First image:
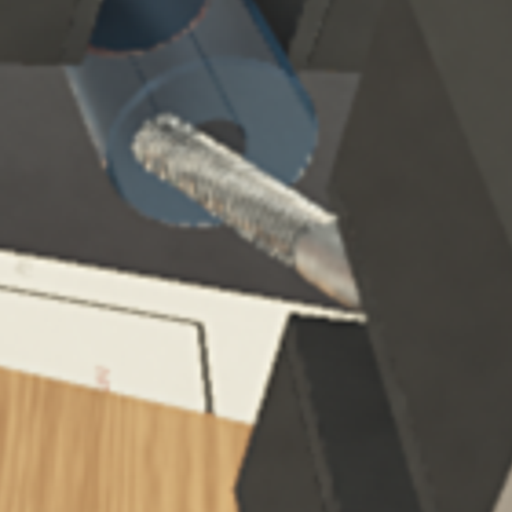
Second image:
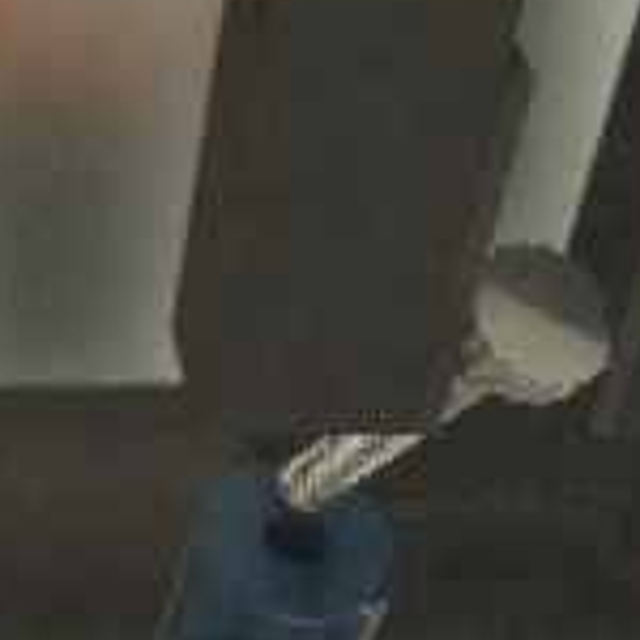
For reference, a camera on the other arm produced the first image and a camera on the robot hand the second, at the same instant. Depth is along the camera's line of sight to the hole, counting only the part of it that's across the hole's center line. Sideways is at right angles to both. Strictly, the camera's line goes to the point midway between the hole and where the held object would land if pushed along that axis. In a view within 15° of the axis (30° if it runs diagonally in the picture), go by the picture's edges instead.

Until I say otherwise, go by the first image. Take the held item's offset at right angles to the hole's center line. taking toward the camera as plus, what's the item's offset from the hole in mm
+3 mm

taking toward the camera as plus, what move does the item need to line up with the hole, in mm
-3 mm

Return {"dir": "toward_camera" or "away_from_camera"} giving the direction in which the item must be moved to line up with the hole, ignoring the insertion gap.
{"dir": "away_from_camera"}

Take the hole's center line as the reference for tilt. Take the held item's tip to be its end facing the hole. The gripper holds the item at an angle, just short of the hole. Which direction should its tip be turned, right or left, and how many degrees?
Right, 21 degrees

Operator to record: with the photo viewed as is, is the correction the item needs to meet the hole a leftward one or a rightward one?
Rightward

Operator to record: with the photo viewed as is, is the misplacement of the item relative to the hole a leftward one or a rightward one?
Leftward

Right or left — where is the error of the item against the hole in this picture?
Left
